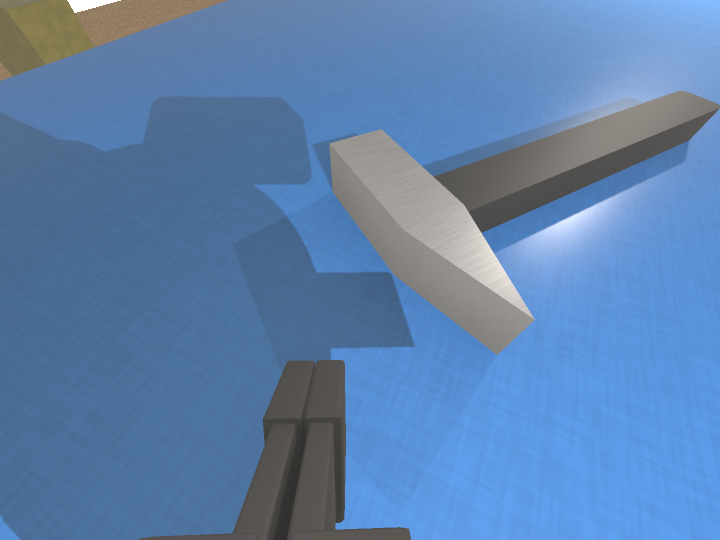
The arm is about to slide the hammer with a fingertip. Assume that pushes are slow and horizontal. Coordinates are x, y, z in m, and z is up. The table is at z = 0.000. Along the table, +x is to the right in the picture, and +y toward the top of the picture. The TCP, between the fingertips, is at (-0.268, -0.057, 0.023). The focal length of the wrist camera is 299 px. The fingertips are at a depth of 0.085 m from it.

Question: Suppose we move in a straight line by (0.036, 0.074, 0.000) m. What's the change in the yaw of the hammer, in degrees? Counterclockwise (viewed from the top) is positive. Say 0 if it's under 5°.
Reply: 0

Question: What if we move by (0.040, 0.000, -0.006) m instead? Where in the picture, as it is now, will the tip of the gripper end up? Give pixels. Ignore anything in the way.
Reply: (451, 408)

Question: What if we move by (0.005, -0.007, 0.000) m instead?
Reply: (334, 432)
